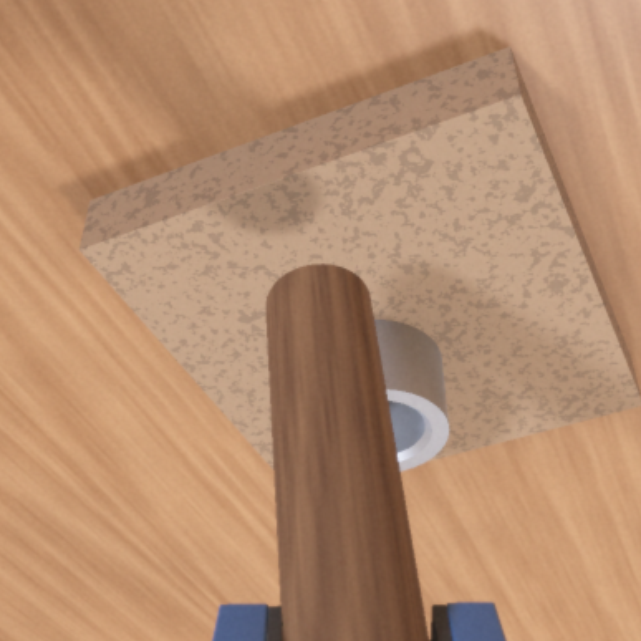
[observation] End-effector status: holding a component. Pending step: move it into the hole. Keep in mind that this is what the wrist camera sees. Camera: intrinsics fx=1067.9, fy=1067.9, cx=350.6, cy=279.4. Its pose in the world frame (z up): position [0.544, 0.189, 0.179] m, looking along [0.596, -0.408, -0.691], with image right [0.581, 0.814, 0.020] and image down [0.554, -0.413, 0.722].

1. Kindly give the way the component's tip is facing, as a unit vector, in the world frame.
[0.06, -0.14, -0.99]

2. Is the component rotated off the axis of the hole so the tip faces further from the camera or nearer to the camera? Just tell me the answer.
Further

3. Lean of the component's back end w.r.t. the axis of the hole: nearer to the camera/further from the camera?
Nearer

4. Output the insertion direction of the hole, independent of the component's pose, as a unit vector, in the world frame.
[0.00, 0.00, -1.00]

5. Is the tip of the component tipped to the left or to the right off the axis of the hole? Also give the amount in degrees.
Left, 4 degrees

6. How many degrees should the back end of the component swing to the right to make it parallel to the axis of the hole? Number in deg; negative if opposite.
-4

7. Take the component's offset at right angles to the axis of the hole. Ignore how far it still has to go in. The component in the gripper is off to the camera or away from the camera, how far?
To the camera, 34.6 mm.

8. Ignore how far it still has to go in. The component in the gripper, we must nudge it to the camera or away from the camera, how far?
Away from the camera, 34.6 mm.
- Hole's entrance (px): (376, 433)
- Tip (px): (318, 305)
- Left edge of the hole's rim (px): (328, 435)
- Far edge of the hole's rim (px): (376, 461)
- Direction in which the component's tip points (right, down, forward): [-0.09, -0.62, 0.78]
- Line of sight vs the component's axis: 40 degrees
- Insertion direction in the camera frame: [-0.02, -0.72, 0.69]
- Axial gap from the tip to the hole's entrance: 2.7 mm
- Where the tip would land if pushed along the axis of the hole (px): (318, 291)
